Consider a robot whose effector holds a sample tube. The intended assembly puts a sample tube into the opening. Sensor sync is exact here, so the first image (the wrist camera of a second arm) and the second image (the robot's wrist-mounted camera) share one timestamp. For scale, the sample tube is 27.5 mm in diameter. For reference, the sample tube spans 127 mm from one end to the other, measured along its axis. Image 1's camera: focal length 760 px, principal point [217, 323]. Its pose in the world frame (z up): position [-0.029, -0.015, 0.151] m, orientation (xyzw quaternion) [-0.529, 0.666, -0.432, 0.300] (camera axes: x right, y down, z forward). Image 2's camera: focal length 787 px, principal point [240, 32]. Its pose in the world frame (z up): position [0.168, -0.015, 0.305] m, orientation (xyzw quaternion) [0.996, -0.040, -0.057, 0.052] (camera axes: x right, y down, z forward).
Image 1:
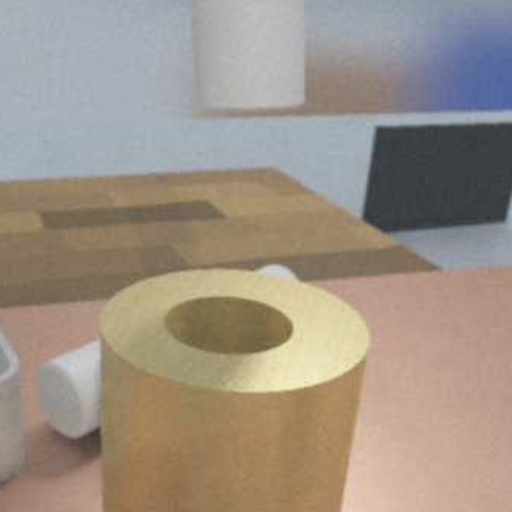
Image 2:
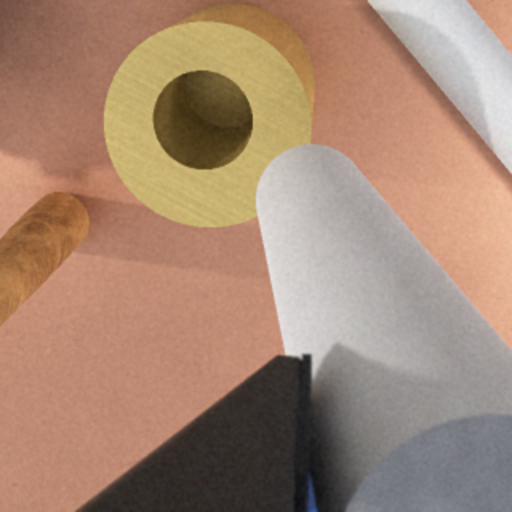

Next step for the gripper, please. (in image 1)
Swing the sample tube's rear end 6 degrees to the right and 7 degrees nearer to the camera, pivoting on its tip. Shift the sample tube 35 mm nearer to the camera. Then push it straight in.
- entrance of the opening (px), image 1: [228, 323]
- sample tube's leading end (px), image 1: [249, 108]
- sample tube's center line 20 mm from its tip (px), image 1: [247, 24]
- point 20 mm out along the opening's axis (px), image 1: [234, 244]
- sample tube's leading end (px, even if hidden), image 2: [311, 198]
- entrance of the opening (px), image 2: [202, 120]
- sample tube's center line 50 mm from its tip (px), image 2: [344, 267]
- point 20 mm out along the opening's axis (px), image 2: [191, 136]
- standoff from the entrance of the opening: 44 mm
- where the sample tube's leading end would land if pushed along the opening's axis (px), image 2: [313, 152]
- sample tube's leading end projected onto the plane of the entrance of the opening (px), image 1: [237, 268]
